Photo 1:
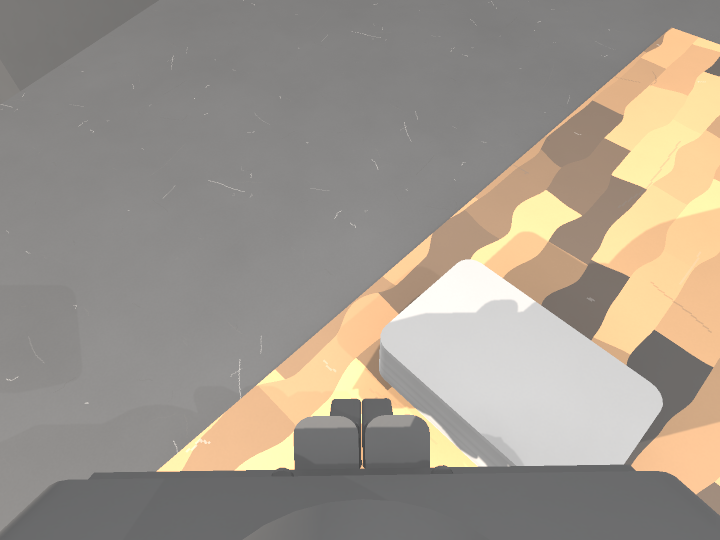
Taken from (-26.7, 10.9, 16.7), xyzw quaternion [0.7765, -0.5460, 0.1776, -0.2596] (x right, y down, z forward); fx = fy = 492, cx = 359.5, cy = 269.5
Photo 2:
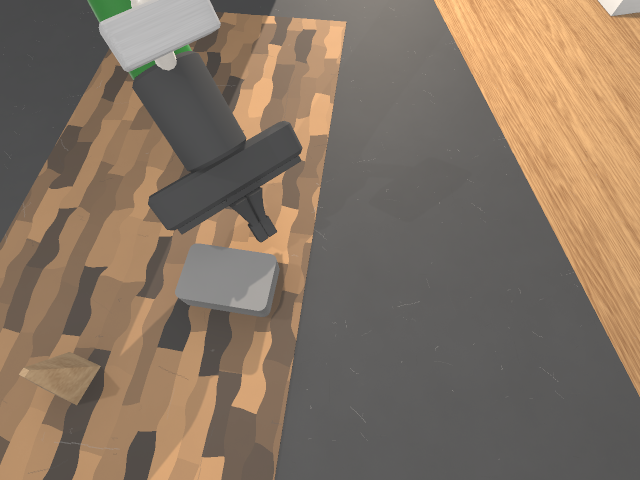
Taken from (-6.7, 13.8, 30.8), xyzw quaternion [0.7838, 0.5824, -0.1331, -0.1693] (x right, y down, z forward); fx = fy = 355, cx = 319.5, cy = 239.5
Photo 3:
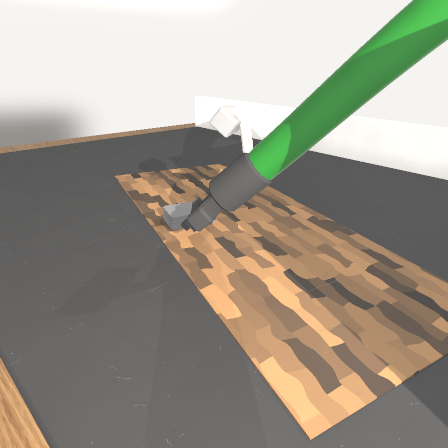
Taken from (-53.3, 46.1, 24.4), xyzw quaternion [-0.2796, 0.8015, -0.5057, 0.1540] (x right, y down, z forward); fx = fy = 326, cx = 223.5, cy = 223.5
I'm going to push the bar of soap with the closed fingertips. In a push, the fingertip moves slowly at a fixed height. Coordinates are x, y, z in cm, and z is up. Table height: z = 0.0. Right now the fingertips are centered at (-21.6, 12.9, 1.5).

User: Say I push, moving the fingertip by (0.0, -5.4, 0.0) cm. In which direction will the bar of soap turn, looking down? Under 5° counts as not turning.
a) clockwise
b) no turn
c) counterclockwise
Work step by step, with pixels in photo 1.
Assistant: The push goes from (361, 419) to (535, 478).
In photo 1, it goes mostly right.
The center of mass is at (506, 380). Projected to the push's height, it's at (509, 375).
The push's line passes below the center of mass.
Pushing right, below the center of mass, turns it counterclockwise.
Answer: c

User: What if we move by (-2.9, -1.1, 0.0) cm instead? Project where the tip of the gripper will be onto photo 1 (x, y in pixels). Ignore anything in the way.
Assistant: (363, 530)

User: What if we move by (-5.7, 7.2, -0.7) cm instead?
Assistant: (64, 525)
